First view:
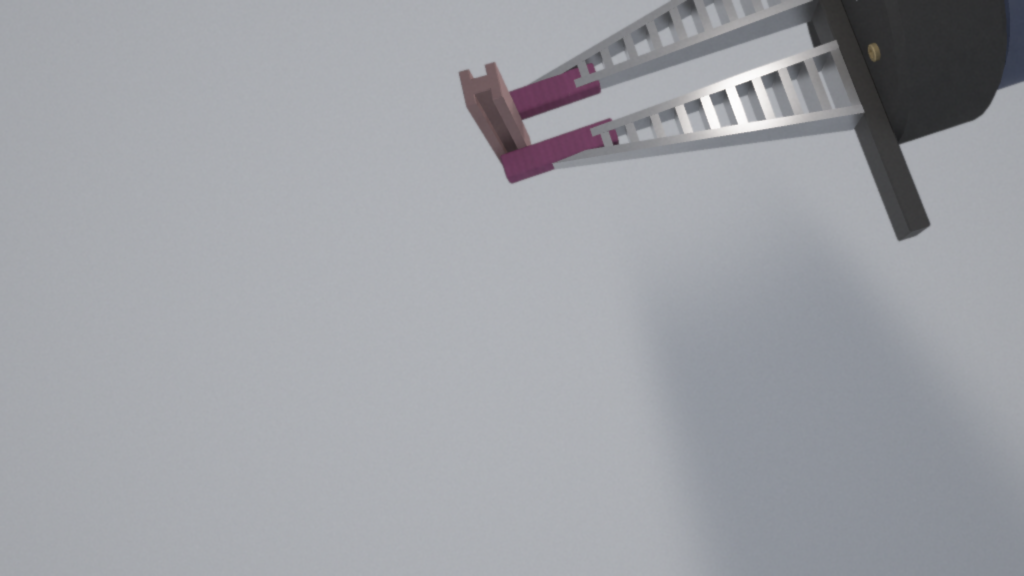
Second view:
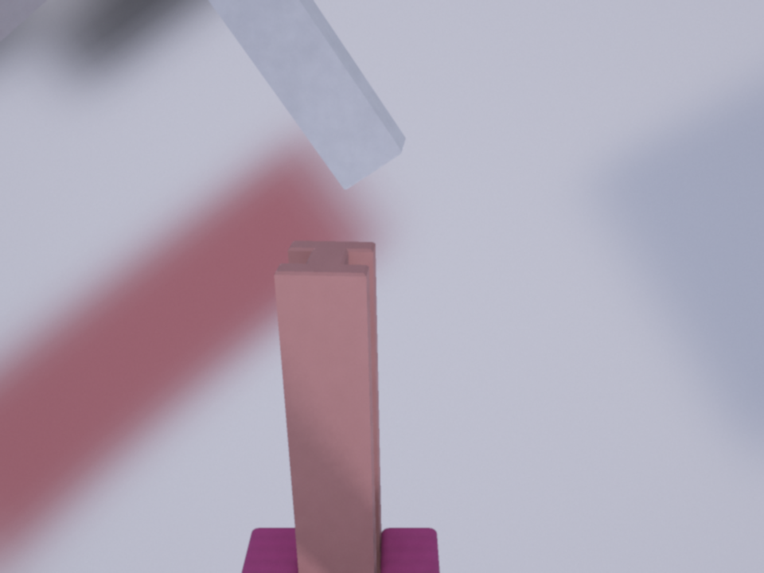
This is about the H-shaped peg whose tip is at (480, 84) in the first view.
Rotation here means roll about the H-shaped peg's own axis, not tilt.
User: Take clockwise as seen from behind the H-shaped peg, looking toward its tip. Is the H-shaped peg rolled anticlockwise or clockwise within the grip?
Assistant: anticlockwise

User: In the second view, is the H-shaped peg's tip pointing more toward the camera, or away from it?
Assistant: toward

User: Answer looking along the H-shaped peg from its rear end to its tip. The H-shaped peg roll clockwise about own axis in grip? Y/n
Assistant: no
